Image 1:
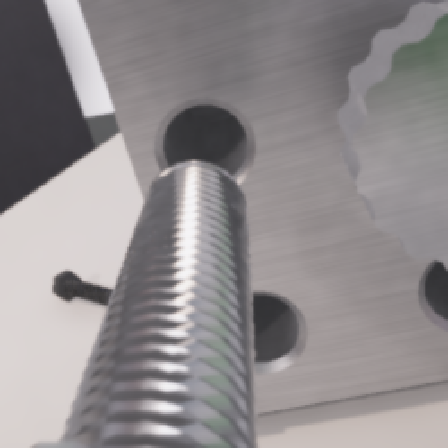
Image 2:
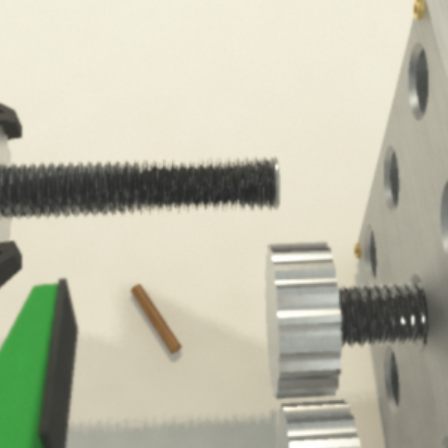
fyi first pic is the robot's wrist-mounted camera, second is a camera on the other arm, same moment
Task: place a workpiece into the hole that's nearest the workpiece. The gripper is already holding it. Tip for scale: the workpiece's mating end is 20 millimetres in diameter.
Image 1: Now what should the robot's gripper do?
It's lined up and straight, so slide it straight in.
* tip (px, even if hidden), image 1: x=195, y=209
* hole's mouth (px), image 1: x=204, y=148
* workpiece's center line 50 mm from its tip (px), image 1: x=173, y=353
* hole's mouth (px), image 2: x=391, y=179
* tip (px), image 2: x=277, y=183
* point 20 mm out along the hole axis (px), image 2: x=336, y=181
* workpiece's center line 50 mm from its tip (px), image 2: x=135, y=187
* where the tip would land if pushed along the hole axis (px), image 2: x=391, y=179
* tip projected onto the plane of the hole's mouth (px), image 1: x=204, y=148
